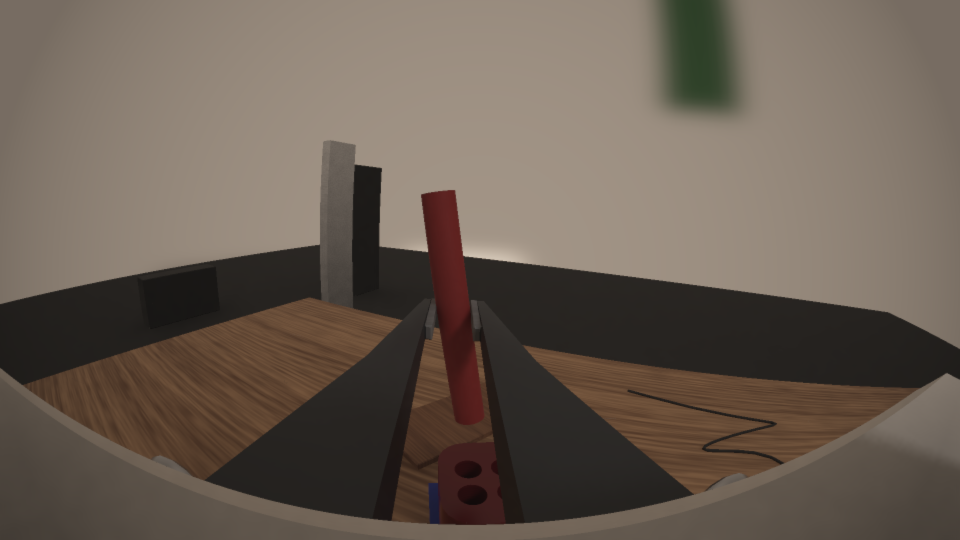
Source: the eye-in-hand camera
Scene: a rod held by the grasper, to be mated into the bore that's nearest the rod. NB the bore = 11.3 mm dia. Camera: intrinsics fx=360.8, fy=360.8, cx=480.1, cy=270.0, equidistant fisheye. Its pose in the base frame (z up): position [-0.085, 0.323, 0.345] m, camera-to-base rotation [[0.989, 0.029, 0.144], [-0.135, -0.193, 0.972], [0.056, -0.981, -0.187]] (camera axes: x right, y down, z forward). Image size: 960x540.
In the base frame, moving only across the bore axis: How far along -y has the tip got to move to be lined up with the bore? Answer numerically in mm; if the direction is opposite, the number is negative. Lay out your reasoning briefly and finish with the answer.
Move right ≈ 0.5 mm, along [0.99, -0.14, 0.00]
Move farther from the camera ≈ 3.7 mm, along [0.14, 0.99, 0.00]
y: 0.5 × -0.14 + 3.7 × 0.99 = 3.6 mm
=> -3.6
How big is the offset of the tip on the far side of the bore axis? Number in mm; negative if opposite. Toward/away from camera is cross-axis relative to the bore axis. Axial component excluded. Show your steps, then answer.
Tip at (469, 416), bore at (468, 469)
Gap along the axis ≈ 29.6 mm
Pushed straight in, it lands at (466, 475)
Its miss has a component of 5.9 px closer to the camera
Scale that way ≈ 1.6 px/mm
Offset = 5.9 / 1.6 = 3.7 mm
=> -3.7
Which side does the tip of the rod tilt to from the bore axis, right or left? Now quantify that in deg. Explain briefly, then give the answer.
Tip at (469, 416)
50 mm back along its center line: (449, 282)
If it were straight, that would be at (476, 282)
The difference has a component of 27.4 px left
At about 3.16 px/mm, that's 27.4 / 3.16 = 8.7 mm
Its rear end leans asin(8.7 / 50) = 10° that way, so its tip points right
=> 10 deg right
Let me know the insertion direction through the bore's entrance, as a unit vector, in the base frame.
[0.00, 0.00, -1.00]
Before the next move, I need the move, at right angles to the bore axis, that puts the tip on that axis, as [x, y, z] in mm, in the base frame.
[1.0, 3.6, 0.0]
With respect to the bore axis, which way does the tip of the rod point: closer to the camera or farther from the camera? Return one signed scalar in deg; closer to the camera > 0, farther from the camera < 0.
+1
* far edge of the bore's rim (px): (468, 460)
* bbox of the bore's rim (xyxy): [454, 460, 481, 478]
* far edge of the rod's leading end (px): (470, 409)
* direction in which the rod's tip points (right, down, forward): [0.12, 0.98, 0.16]
